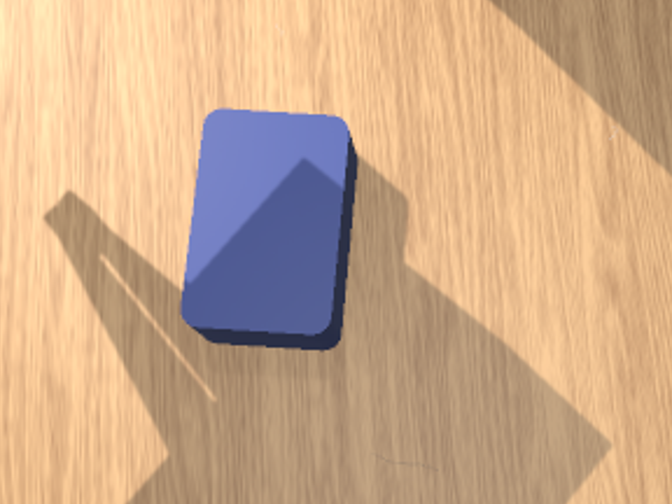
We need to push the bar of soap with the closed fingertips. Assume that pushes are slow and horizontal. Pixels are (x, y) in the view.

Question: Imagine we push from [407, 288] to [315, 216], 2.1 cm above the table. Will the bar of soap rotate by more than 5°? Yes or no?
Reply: Yes
